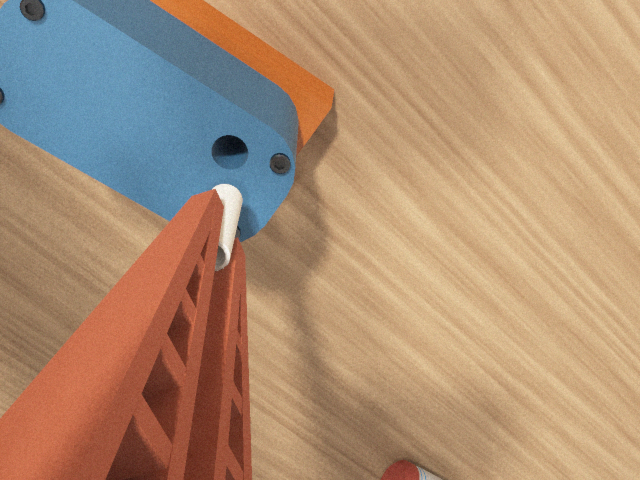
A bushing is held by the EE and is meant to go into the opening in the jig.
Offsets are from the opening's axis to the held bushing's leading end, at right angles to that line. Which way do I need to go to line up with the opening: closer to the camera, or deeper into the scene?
Closer to the camera.
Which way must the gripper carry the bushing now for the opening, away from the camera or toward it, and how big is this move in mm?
Toward the camera, 5.8 mm.
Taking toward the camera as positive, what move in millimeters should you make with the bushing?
5.8 mm
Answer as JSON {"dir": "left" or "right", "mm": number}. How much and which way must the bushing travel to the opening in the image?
{"dir": "left", "mm": 1.7}
